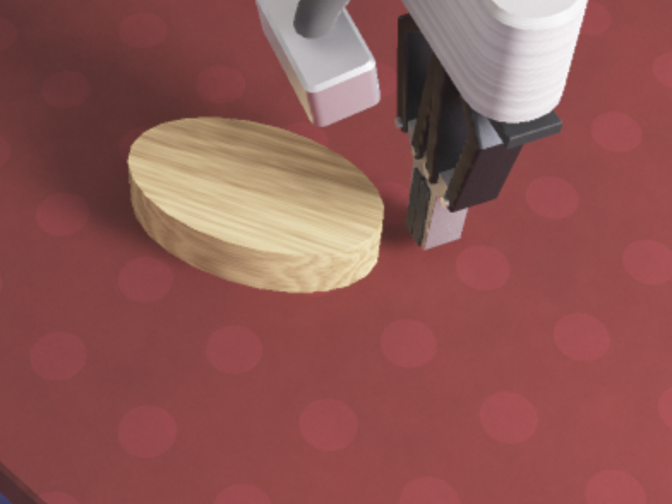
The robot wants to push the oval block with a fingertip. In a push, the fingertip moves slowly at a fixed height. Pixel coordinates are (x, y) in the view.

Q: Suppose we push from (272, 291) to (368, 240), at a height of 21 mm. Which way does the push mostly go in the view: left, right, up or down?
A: right

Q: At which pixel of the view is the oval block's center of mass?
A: (254, 203)

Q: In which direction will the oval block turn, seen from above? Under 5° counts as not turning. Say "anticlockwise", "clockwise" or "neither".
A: anticlockwise
